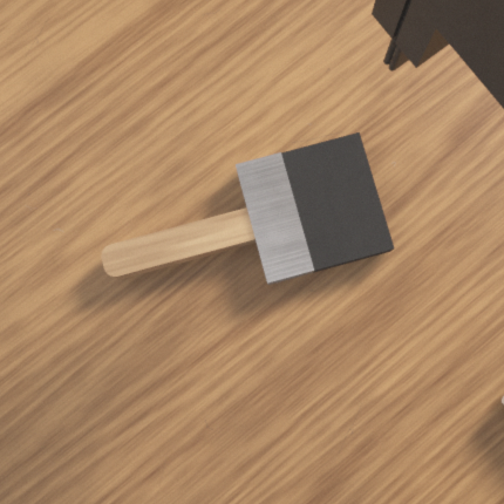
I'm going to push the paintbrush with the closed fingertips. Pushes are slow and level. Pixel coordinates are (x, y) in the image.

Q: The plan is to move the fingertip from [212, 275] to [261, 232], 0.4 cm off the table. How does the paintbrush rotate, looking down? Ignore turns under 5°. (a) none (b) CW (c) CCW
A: a
